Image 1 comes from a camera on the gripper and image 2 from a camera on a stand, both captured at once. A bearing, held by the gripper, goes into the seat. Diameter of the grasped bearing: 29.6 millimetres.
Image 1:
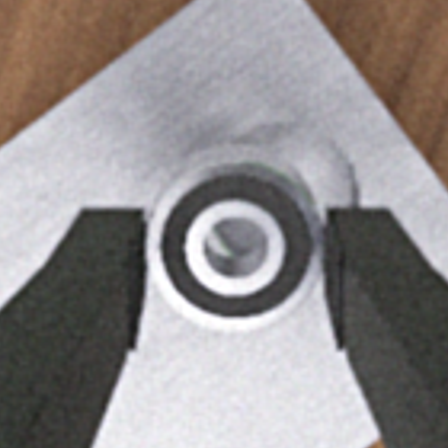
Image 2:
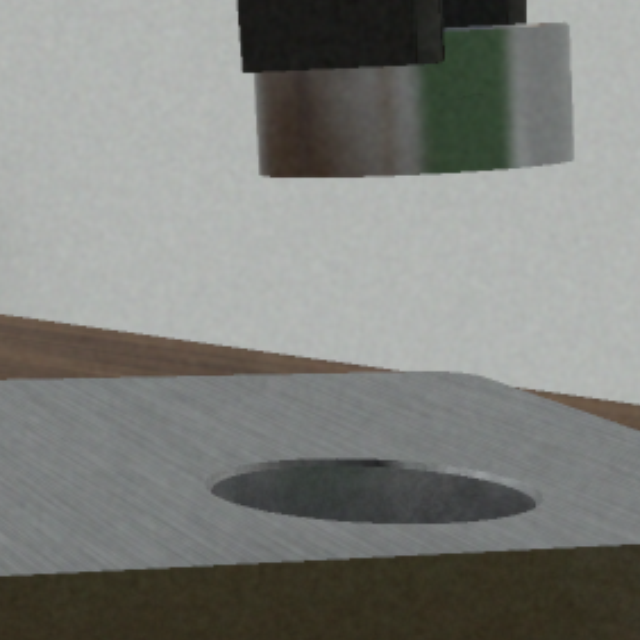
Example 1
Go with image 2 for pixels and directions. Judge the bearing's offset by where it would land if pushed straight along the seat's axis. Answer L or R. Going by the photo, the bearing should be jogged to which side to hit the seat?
L

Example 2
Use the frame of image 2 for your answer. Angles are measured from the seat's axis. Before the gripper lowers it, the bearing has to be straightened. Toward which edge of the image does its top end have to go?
Right

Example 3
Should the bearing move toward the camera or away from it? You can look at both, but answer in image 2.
toward

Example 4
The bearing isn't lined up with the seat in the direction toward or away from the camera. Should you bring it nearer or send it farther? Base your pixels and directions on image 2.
Nearer
